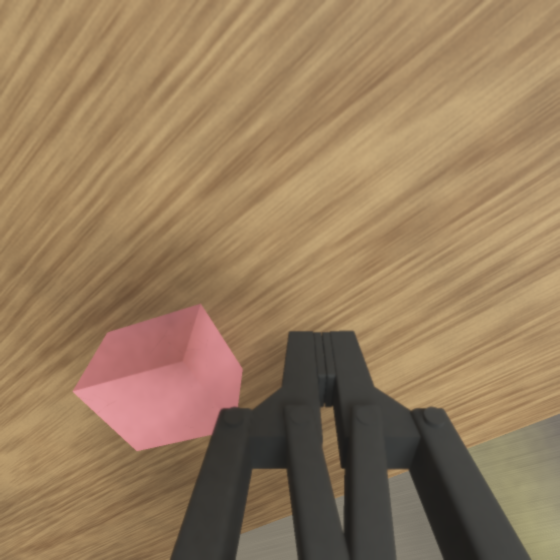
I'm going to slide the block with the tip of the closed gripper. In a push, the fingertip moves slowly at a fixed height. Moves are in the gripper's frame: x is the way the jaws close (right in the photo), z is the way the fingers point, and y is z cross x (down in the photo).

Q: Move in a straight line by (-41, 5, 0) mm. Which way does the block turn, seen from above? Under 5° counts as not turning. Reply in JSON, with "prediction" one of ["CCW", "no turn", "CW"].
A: {"prediction": "CCW"}

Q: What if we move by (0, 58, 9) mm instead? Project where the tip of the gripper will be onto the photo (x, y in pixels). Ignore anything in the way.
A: (312, 429)
